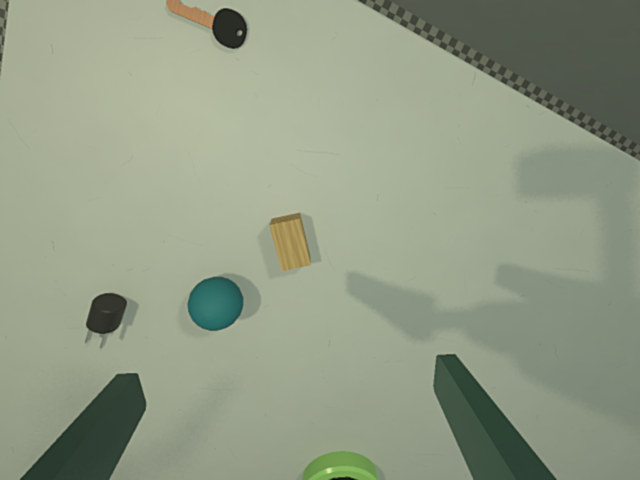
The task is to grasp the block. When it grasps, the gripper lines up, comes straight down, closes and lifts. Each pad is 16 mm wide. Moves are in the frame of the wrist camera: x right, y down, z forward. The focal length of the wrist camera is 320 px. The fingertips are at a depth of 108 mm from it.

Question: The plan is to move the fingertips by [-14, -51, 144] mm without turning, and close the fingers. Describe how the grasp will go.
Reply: The fingers miss it, and close on air.

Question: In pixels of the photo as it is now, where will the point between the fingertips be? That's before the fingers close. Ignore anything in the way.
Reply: [289, 234]
